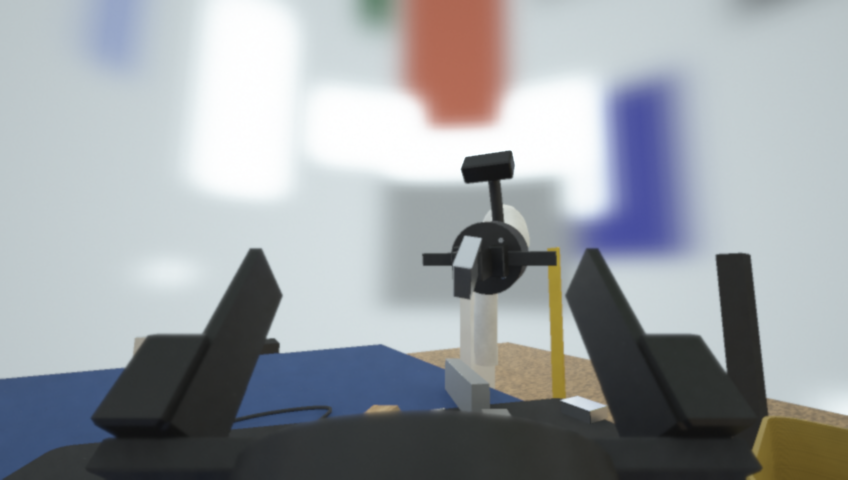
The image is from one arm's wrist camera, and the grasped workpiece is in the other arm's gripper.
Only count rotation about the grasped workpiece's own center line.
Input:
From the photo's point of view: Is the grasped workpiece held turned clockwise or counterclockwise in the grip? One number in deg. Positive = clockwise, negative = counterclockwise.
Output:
13

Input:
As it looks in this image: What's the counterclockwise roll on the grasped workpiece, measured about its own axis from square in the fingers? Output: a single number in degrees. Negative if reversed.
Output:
-13
